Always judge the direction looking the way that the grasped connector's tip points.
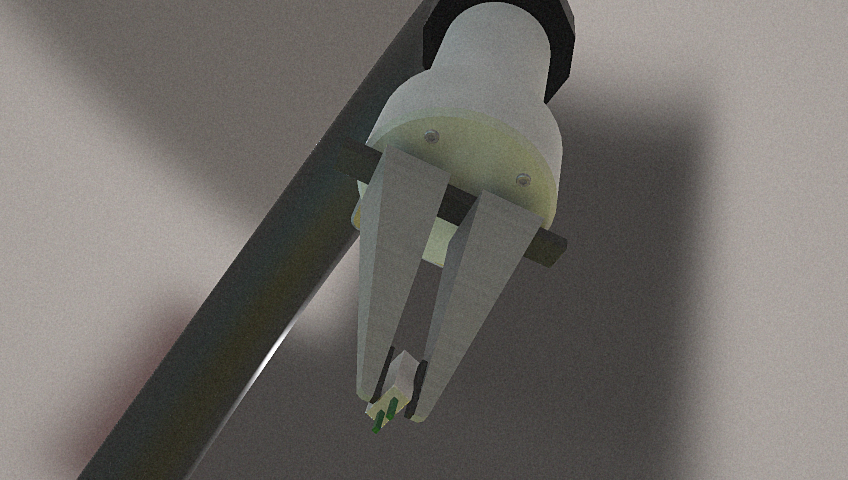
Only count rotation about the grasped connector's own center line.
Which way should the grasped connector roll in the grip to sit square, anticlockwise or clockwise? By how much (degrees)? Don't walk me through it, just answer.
clockwise, 18°

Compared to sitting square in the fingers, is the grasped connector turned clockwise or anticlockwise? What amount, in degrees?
anticlockwise, 18°
